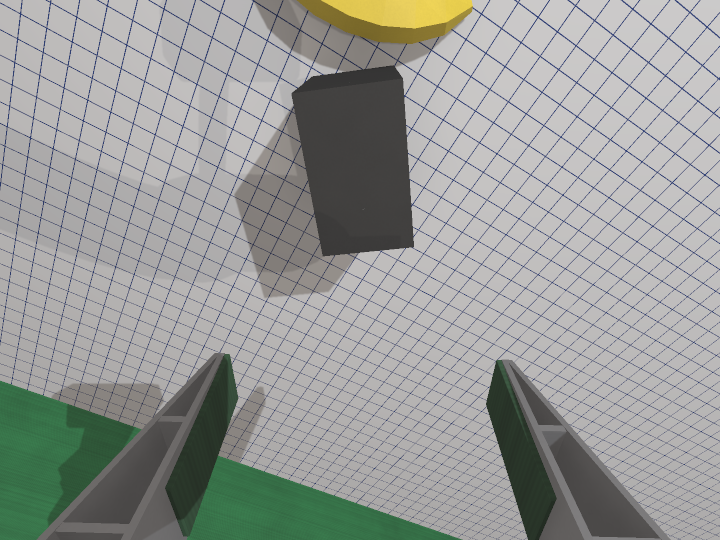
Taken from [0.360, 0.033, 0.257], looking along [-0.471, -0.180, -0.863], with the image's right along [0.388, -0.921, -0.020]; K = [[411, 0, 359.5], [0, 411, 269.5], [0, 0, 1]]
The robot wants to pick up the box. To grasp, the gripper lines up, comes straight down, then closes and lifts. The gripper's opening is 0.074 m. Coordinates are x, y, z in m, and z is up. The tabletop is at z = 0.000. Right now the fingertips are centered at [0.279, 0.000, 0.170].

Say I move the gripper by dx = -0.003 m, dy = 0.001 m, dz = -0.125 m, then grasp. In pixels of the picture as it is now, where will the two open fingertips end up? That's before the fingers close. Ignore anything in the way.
[295, 216] and [428, 218]

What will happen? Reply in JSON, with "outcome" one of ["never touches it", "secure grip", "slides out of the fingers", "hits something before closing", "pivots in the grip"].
{"outcome": "secure grip"}
